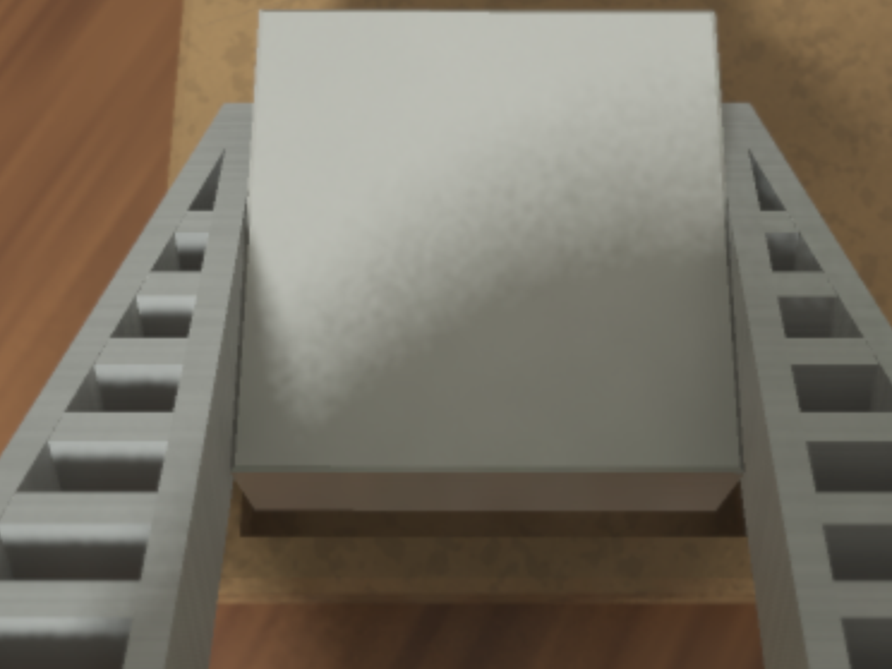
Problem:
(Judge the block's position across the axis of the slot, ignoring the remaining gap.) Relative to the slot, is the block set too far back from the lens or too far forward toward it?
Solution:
Too far forward toward the lens, 2.5 mm.

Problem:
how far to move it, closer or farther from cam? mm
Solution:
farther, 2.5 mm

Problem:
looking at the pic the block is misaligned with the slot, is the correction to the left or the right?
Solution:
to the right

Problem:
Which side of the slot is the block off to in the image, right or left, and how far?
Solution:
Left, 0.9 mm

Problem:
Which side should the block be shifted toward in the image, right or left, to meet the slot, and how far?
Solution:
Right, 0.9 mm
